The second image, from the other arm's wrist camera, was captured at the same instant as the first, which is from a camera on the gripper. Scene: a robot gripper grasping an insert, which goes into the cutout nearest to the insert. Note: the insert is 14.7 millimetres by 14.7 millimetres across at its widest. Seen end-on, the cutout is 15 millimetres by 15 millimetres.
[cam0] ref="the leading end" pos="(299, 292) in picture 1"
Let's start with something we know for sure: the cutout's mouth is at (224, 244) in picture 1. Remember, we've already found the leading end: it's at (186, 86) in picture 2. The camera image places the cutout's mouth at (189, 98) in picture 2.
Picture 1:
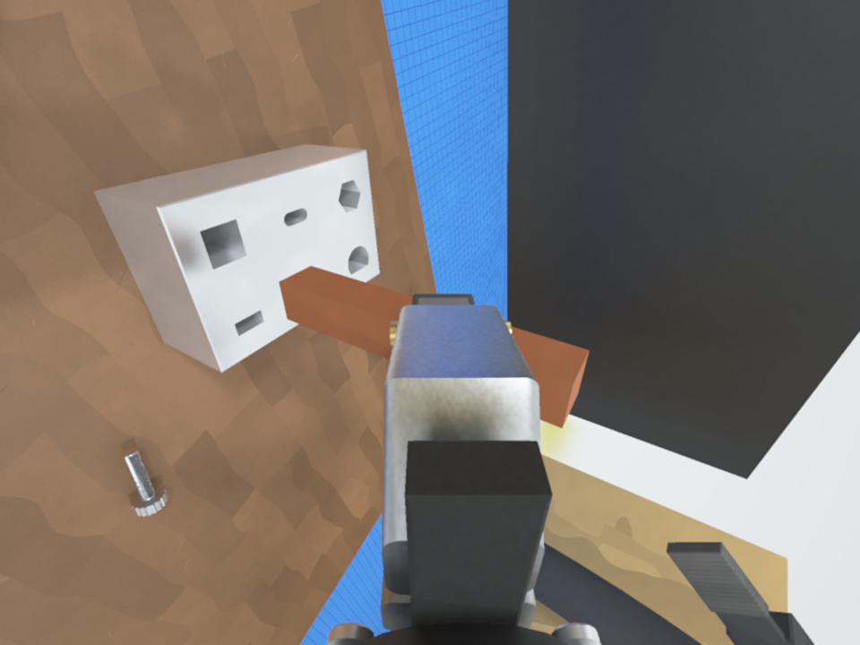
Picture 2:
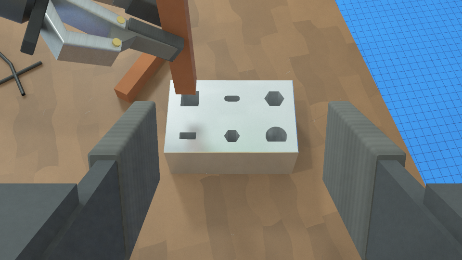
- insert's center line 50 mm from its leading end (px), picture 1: (417, 333)
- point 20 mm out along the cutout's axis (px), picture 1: (259, 254)
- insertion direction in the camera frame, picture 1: [-0.85, -0.26, 0.46]
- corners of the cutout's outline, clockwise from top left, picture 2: (181, 90), (199, 90), (198, 106), (180, 106)
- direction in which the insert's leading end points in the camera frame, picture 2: [-0.01, 0.45, 0.89]
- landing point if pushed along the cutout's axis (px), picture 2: (190, 110)
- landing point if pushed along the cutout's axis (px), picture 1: (236, 271)
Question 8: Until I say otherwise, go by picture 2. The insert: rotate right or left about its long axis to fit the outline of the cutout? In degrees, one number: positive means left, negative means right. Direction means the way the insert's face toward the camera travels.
-1
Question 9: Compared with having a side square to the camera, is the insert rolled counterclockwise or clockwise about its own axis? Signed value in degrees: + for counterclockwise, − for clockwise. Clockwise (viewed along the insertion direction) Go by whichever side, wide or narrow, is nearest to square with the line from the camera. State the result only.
-12
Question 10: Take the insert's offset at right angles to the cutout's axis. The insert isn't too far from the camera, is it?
No, it isn't.
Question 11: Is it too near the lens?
Yes
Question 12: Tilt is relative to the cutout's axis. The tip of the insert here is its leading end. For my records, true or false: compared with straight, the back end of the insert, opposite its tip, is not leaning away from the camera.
True
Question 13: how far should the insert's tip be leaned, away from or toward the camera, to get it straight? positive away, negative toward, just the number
-2°
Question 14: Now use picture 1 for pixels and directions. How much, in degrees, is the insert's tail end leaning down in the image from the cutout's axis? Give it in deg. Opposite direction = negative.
+1
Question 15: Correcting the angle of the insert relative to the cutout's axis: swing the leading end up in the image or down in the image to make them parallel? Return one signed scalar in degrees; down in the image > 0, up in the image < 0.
+1
